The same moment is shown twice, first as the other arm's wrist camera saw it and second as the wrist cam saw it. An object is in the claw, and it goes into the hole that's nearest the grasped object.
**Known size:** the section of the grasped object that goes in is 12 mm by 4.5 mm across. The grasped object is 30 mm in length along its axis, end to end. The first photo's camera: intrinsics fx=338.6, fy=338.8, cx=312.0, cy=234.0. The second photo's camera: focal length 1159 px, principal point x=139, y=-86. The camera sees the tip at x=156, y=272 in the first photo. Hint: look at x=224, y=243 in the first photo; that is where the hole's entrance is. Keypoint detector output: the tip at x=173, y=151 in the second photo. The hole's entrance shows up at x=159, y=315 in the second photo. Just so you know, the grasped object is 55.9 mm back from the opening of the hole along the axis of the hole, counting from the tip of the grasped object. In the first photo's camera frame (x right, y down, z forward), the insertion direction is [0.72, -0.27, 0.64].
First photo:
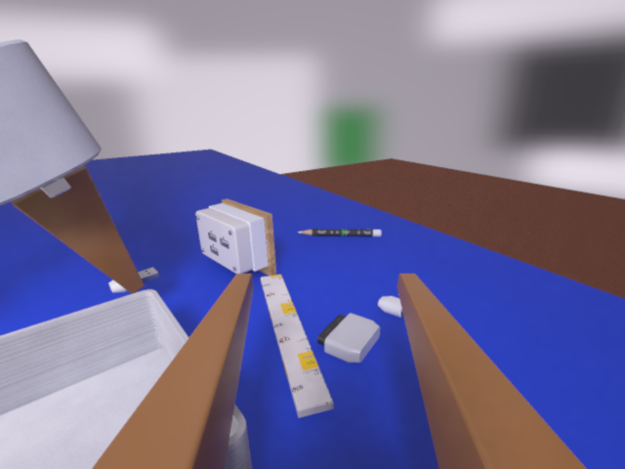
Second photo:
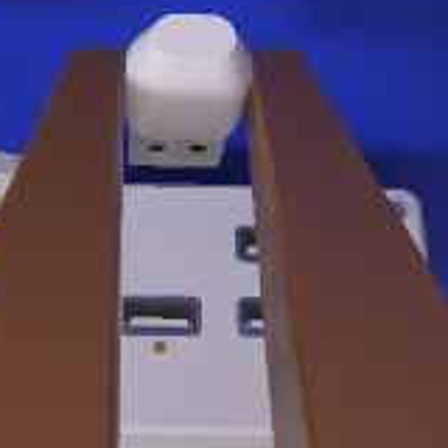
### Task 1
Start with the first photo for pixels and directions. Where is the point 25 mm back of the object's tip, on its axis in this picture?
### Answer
x=119, y=285
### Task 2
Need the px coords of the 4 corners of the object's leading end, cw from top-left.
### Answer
x=153, y=266, x=158, y=272, x=160, y=277, x=154, y=272
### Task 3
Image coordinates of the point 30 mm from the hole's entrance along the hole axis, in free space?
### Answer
x=189, y=254
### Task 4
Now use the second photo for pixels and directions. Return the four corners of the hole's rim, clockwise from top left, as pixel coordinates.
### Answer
x=123, y=300, x=195, y=302, x=196, y=330, x=123, y=329
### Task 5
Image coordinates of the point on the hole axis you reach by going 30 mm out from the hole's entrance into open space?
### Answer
x=162, y=257
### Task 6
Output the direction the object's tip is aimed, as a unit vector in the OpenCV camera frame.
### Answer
[-0.06, 0.60, 0.80]
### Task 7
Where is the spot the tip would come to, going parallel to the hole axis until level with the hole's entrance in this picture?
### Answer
x=165, y=283
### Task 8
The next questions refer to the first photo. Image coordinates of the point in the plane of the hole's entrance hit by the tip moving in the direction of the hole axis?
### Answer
x=224, y=249
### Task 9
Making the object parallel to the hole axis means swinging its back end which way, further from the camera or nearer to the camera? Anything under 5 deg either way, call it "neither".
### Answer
neither
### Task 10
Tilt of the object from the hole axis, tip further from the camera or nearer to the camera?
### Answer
Nearer
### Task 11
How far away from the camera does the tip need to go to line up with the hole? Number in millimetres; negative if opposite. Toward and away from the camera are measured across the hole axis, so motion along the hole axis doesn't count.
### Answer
-3
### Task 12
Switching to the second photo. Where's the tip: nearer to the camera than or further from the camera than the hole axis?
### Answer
Further
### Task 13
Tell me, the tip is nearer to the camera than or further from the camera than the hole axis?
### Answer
Further
